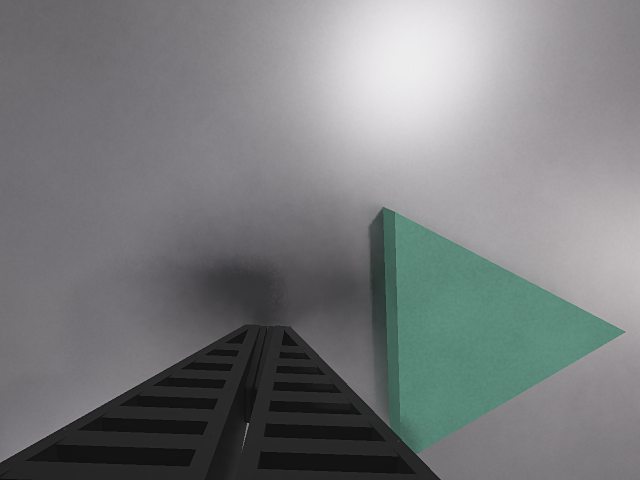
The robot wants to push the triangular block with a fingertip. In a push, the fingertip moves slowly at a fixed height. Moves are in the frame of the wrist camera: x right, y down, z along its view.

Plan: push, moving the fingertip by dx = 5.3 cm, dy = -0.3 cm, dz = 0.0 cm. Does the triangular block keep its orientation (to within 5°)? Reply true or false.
true
